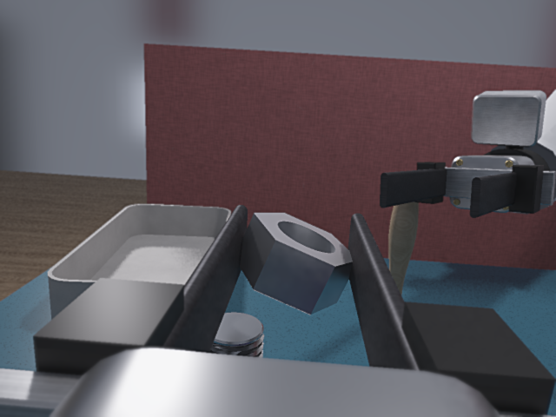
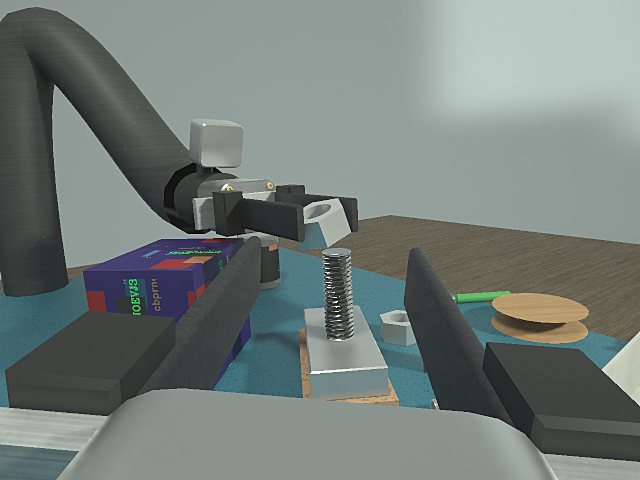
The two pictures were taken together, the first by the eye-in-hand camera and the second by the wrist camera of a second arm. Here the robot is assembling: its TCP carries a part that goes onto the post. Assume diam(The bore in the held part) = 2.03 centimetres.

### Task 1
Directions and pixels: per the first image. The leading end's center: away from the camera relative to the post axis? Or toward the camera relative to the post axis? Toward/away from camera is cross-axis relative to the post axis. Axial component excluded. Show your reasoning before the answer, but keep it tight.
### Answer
The first image: leading end at [285, 281], post at [233, 326]
The second image: leading end at [324, 236], post at [336, 250]
Let g be the gap along the axis, d the offset away from the first image's camera, and s the offset to the right in the first image
s ≈ 15.9 mm
In the first image it looks 14.3 mm out along the axis: 0.87 g + 0.5 d - 0.03 s = 14.3
In the second image it looks 9.3 mm out along the axis: 0.98 g - 0.16 d - 0.15 s = 9.3
Solving: g = 13.0 mm, d = 6.9 mm
=> Away
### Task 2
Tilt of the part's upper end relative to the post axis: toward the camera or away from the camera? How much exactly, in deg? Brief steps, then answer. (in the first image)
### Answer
Leading end at [285, 281]
10 mm back along its center line: [297, 255]
If it were straight, that would be at [287, 252]
The difference has a component of 0.3 px toward the camera
At about 1.1 px/mm, that's 0.3 / 1.1 = 0.3 mm
Its upper end leans asin(0.3 / 10) = 2° that way, so its leading end points away from the camera
=> Toward, 2 degrees
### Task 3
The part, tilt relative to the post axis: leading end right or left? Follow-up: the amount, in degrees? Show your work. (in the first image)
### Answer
Leading end at [285, 281]
10 mm back along its center line: [297, 255]
If it were straight, that would be at [287, 252]
The difference has a component of 10.7 px right
At about 3.08 px/mm, that's 10.7 / 3.08 = 3.5 mm
Its upper end leans asin(3.5 / 10) = 20° that way, so its leading end points left
=> Left, 20 degrees
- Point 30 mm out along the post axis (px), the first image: [236, 236]
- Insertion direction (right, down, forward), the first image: [-0.06, 0.97, 0.25]
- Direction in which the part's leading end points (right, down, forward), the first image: [-0.40, 0.88, 0.24]
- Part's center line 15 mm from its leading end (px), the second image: [316, 214]
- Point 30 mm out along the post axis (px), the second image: [334, 205]
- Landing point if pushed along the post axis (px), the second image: [325, 256]
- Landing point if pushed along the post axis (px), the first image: [283, 317]
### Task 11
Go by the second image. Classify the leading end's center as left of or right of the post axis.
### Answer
Left
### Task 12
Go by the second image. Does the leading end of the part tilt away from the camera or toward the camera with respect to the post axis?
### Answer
Away
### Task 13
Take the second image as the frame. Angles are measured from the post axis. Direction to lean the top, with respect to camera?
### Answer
Away from the camera.
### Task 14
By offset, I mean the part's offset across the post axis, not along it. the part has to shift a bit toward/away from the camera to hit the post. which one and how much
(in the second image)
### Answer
away, 15.8 mm
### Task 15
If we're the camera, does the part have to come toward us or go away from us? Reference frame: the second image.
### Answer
away from us
